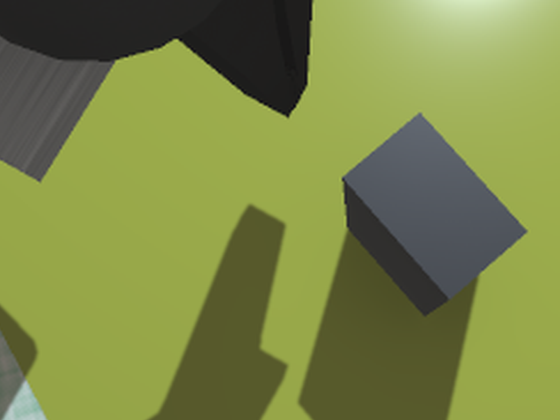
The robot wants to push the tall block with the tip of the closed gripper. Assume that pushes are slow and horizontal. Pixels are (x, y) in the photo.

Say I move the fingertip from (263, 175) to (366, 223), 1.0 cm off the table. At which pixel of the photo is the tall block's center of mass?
(422, 229)

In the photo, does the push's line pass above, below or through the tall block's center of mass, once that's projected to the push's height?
Through it

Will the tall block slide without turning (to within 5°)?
Yes
